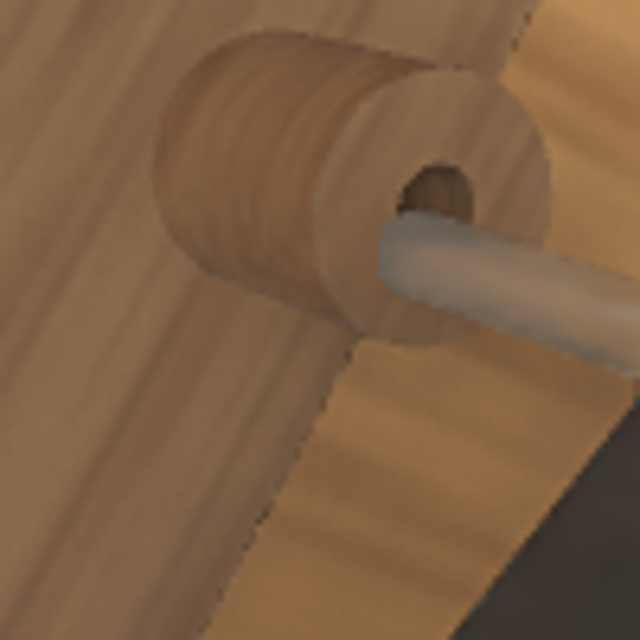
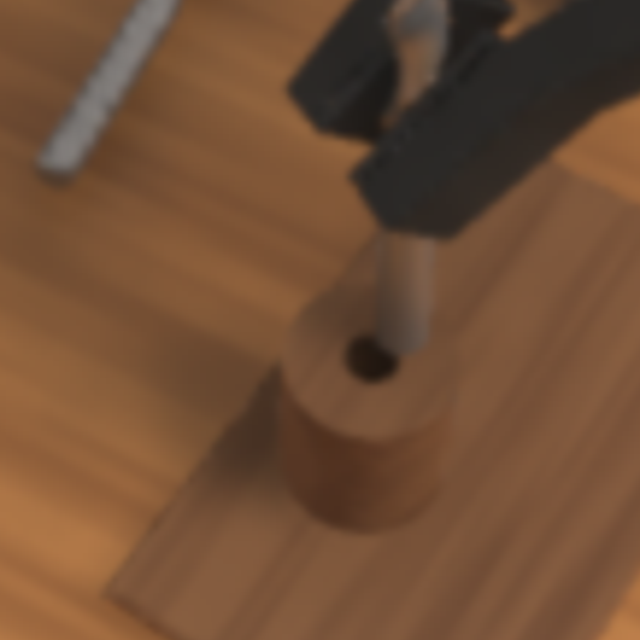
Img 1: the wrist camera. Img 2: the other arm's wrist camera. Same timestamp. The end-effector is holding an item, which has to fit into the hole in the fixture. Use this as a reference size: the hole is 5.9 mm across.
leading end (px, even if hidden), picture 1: (407, 250)
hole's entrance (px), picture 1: (436, 208)
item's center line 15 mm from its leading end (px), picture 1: (552, 299)
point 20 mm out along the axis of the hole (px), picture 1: (625, 266)
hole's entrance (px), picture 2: (371, 358)
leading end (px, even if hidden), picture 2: (401, 334)
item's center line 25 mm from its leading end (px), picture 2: (407, 194)
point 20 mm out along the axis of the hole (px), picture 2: (381, 253)
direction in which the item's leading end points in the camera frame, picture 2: [0.04, 0.67, 0.74]
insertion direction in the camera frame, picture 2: [0.01, 0.65, 0.76]
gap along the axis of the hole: 1.3 mm
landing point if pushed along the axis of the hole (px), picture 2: (400, 340)
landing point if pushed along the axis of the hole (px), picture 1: (396, 246)
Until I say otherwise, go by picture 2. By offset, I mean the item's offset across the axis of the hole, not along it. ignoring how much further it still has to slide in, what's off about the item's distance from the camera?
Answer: it's too far
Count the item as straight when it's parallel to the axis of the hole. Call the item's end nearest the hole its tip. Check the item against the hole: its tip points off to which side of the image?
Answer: Right
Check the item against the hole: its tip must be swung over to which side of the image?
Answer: Left
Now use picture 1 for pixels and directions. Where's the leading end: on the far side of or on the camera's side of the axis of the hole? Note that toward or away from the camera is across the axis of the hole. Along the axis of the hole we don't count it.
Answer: camera's side
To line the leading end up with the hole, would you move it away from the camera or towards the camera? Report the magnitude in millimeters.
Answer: 2.0 mm away
